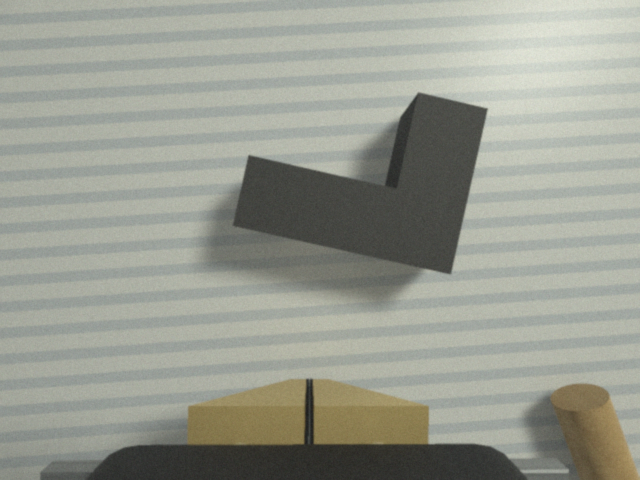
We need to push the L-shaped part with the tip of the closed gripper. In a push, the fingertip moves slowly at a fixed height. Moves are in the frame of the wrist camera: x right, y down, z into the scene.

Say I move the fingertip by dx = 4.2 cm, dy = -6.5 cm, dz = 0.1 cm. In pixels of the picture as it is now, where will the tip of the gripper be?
[416, 233]

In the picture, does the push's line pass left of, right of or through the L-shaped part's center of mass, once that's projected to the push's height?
Right of it

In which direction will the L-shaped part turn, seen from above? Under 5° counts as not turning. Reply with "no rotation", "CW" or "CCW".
CCW
